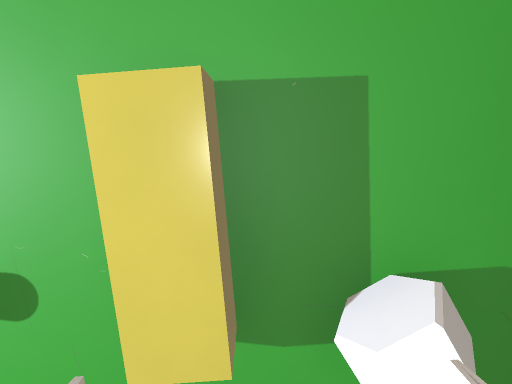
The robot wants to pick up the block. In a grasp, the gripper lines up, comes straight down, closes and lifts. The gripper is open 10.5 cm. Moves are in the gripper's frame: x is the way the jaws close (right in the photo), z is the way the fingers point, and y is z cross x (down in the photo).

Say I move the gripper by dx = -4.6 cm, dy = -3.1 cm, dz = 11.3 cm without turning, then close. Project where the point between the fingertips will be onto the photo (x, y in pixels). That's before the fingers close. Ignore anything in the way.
(181, 199)

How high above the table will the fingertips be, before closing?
1.9 cm

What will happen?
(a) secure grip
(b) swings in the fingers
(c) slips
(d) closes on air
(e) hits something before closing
a
